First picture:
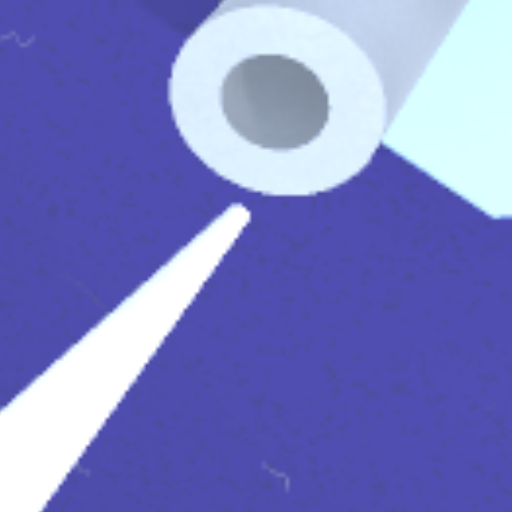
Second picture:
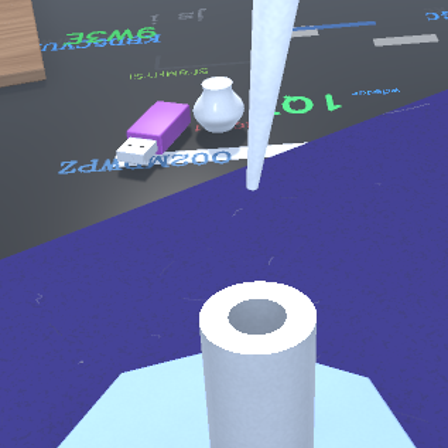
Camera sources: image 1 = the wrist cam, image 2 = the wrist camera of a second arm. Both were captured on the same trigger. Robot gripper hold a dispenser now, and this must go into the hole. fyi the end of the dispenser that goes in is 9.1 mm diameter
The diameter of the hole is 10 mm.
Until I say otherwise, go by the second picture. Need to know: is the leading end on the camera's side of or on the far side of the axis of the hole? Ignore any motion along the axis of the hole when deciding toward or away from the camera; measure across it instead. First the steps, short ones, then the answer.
The second picture: leading end at [252, 186], hole at [257, 316]
The first picture: leading end at [239, 213], hole at [273, 102]
Let g be the gap along the axis, d the offset away from the second picture's camera, and s the offset to the right in the second picture
s ≈ -0.1 mm
In the second picture it looks 20.1 mm out along the axis: 0.78 g + 0.62 d = 20.1
In the first picture it looks 3.2 mm across the axis (right is positive): 0.91 d + 0.42 s = 3.2
Solving: g = 22.9 mm, d = 3.6 mm
So: far side
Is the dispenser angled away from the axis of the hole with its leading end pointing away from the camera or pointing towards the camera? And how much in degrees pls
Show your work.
If it were straight, the dispenser would be seen about 60° from end-on
It's seen about 53° from end-on
Its rear end leans 60 - 53 = 7° towards the camera, so its leading end points away from the camera
So: away, 7 degrees
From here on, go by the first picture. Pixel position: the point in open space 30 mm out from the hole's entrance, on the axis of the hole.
[167, 241]
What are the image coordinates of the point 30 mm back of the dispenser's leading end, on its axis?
[59, 412]
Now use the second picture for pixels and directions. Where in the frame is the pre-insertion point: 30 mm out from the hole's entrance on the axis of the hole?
[252, 156]
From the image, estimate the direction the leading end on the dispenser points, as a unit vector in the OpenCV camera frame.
[-0.02, 0.66, 0.75]
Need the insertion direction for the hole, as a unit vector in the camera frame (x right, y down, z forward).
[0.10, 0.75, 0.65]
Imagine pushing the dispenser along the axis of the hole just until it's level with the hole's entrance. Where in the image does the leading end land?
[256, 303]
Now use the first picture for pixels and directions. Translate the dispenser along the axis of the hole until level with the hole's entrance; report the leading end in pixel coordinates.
[313, 109]
